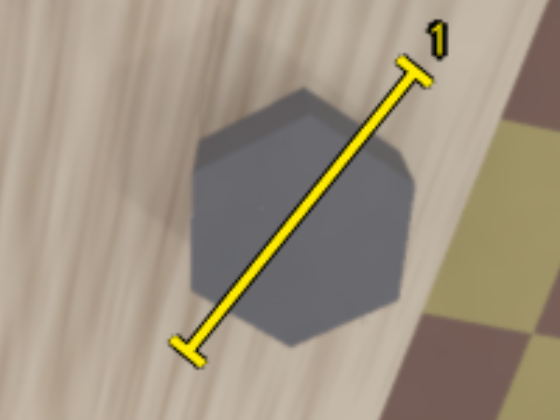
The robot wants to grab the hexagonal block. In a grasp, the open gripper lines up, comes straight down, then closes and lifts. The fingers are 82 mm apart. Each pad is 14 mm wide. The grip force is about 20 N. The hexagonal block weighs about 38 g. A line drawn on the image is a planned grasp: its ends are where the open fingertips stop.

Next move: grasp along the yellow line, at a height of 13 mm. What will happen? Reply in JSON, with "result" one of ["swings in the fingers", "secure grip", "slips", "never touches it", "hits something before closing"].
{"result": "secure grip"}
